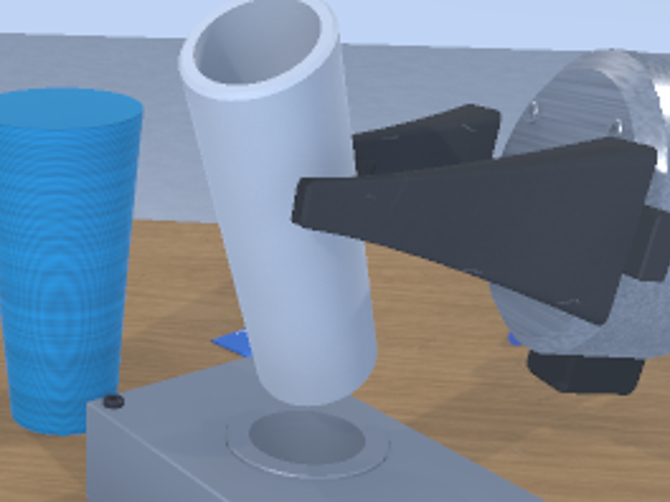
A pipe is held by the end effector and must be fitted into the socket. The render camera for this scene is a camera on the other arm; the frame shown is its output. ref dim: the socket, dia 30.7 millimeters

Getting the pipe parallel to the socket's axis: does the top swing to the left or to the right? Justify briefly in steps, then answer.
Bottom at [316, 358]
50 mm back along its center line: [288, 209]
If it were straight, that would be at [340, 154]
The difference has a component of 44.7 px to the left
At about 4.52 px/mm, that's 44.7 / 4.52 = 9.9 mm
Its top leans asin(9.9 / 50) = 11° that way, so its bottom points to the right
Answer: right
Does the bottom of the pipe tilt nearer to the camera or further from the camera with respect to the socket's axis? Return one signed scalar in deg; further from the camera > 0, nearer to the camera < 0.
27
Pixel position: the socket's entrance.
[306, 436]
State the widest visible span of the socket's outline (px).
117 px
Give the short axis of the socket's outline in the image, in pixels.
53 px
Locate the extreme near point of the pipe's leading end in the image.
[316, 405]
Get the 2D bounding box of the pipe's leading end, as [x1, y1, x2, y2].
[257, 312, 376, 406]
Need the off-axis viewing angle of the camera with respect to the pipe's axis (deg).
41 deg
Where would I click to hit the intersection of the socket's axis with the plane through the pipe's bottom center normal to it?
[316, 360]
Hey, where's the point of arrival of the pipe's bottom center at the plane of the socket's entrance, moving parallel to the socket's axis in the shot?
[306, 434]
